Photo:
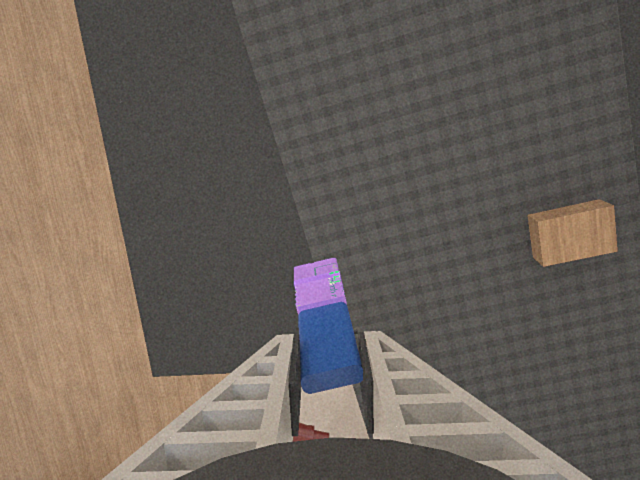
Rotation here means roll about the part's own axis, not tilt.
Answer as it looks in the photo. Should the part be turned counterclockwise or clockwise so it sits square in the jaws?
Clockwise

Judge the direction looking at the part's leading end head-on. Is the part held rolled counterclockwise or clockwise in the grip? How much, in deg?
Clockwise, 10.6 degrees

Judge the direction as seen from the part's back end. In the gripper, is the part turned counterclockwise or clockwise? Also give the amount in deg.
Counterclockwise, 10.6 degrees
